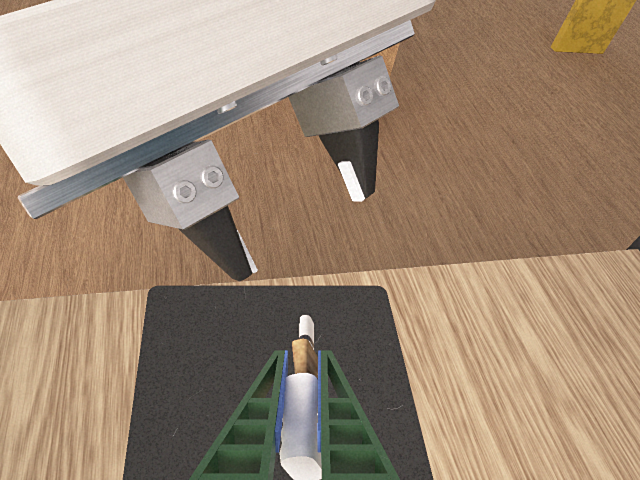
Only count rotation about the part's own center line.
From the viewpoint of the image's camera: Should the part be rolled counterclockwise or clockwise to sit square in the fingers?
Clockwise
